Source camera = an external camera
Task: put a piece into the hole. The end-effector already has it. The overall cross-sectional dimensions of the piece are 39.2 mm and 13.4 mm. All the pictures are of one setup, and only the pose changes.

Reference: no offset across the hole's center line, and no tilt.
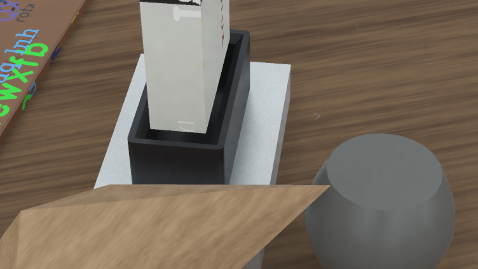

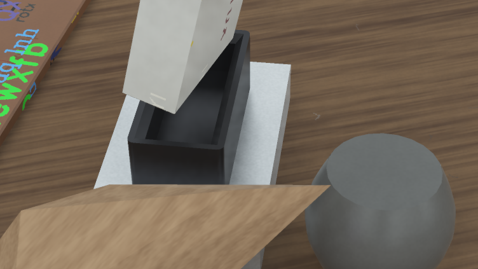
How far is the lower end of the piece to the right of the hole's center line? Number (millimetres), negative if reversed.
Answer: -2.7
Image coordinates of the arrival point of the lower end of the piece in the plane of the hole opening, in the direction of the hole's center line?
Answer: (181, 88)

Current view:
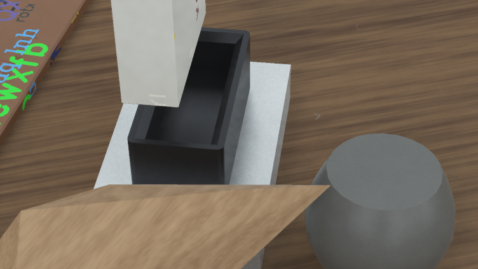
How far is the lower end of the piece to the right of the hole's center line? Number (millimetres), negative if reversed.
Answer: -6.1
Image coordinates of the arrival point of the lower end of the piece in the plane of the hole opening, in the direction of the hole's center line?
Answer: (167, 86)

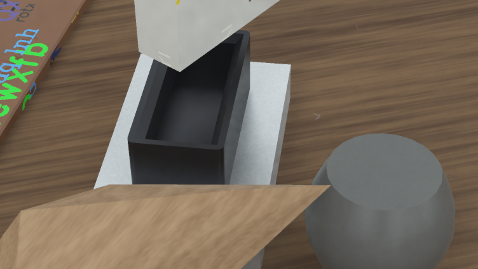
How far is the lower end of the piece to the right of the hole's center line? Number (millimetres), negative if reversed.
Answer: 5.4
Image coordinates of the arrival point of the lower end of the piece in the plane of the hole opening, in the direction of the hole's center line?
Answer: (212, 59)
